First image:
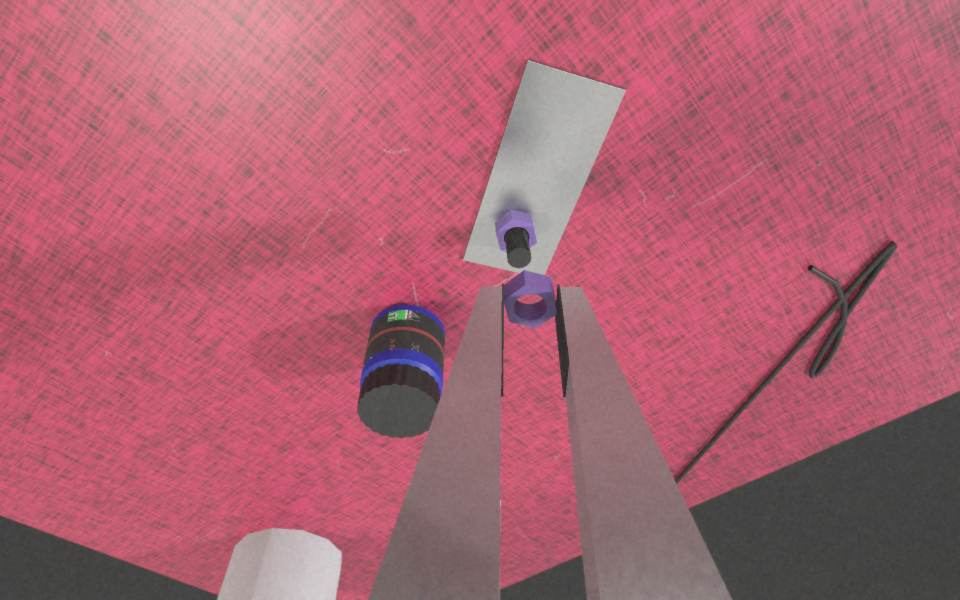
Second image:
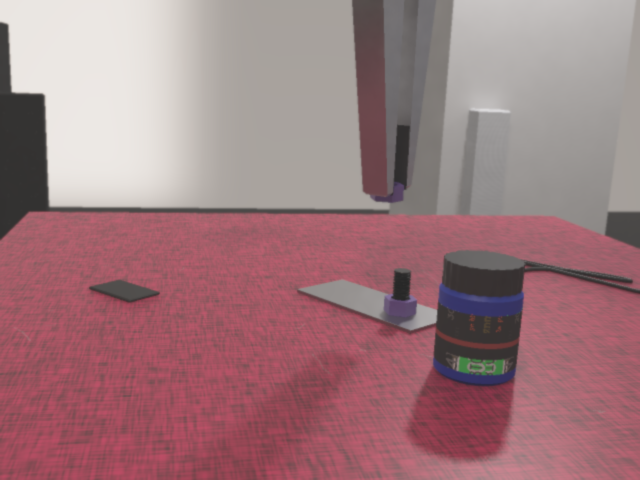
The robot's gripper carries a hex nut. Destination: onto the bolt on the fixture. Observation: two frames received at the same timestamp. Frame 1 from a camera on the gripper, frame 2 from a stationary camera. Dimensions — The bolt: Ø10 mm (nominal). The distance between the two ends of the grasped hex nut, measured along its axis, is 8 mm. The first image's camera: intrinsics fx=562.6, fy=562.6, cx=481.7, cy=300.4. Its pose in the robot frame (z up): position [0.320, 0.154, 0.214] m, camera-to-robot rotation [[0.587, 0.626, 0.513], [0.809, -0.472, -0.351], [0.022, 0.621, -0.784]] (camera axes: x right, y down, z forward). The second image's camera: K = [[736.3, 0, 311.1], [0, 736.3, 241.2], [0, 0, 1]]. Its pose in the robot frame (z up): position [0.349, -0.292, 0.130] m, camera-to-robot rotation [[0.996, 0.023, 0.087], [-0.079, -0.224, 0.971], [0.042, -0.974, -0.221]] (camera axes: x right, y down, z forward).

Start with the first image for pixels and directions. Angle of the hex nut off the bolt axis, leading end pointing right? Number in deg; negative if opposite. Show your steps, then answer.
Leading end at (529, 291)
10 mm back along its center line: (530, 310)
If it were straight, that would be at (532, 310)
The difference has a component of 1.7 px left
At about 3.13 px/mm, that's 1.7 / 3.13 = 0.5 mm
Its tail end leans asin(0.5 / 10) = 3° that way, so its leading end points right
Answer: +3
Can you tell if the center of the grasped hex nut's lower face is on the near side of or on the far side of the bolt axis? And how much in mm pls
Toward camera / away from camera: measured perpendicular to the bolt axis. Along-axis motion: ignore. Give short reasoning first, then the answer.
The first image: leading end at (529, 291), bolt at (519, 258)
The second image: leading end at (386, 199), bolt at (402, 270)
Let g be the gap along the axis, d the offset away from the first image's camera, and s the offset to the right in the first image
s ≈ 2.0 mm
In the first image it looks 11.2 mm out along the axis: 0.57 g + 0.82 d - 0.01 s = 11.2
In the second image it looks 38.0 mm out along the axis: 0.97 g - 0.06 d + 0.24 s = 38.0
Solving: g = 37.9 mm, d = -12.7 mm
Answer: 12.7 mm to the near side
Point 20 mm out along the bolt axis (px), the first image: (523, 289)
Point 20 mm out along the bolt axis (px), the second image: (405, 234)
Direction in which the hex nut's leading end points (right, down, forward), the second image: [-0.02, 0.96, 0.27]
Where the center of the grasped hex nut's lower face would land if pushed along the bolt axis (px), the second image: (382, 266)
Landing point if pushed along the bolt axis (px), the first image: (520, 231)
